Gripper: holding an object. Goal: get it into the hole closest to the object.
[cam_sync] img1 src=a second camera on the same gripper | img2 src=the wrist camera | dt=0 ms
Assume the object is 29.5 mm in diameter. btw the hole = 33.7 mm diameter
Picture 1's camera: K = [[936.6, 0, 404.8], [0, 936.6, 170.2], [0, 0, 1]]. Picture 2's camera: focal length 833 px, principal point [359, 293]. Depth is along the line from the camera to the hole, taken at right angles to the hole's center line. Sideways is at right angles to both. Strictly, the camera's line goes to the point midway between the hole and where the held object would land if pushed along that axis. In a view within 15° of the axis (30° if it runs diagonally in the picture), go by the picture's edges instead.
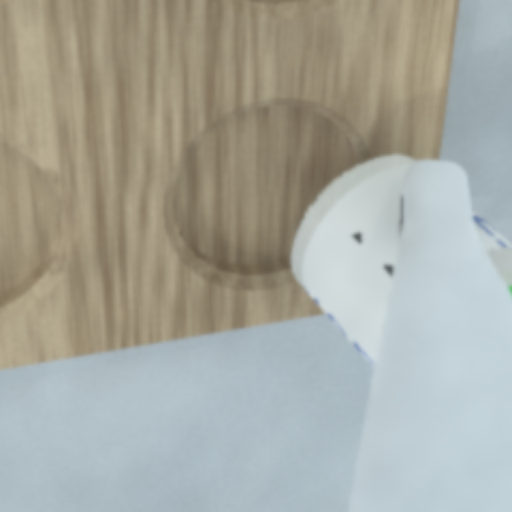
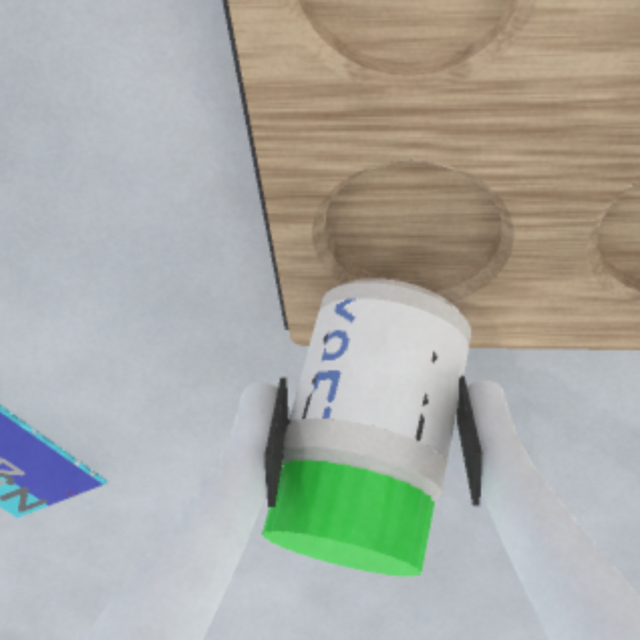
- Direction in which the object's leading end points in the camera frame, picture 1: [-0.61, -0.55, 0.57]
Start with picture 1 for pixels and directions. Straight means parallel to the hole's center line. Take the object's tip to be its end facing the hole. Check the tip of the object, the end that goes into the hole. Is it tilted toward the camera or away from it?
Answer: Toward the camera
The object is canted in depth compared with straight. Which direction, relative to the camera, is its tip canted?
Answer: Toward the camera
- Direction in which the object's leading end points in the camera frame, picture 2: [0.23, -0.88, 0.42]
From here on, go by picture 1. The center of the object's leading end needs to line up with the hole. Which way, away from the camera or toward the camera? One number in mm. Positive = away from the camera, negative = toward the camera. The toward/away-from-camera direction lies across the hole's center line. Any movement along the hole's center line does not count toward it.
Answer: -10
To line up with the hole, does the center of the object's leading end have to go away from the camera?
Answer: No
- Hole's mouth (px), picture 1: [273, 198]
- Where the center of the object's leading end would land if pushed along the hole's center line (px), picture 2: [398, 289]
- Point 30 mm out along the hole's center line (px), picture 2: [408, 367]
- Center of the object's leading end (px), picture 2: [397, 310]
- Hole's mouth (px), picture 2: [412, 240]
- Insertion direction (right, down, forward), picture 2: [0.06, -0.73, 0.68]
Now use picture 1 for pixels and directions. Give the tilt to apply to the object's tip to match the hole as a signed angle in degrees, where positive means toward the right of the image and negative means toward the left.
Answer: +8°
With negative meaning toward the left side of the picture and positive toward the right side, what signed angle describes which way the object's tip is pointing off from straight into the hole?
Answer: -8°
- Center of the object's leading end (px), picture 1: [356, 219]
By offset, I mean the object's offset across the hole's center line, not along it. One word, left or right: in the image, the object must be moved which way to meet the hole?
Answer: left
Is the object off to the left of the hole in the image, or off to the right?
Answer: It's off to the right.
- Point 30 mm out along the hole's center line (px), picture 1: [332, 293]
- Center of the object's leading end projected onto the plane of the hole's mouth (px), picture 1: [344, 204]
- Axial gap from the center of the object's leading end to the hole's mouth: 6 mm
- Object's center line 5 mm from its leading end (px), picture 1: [373, 236]
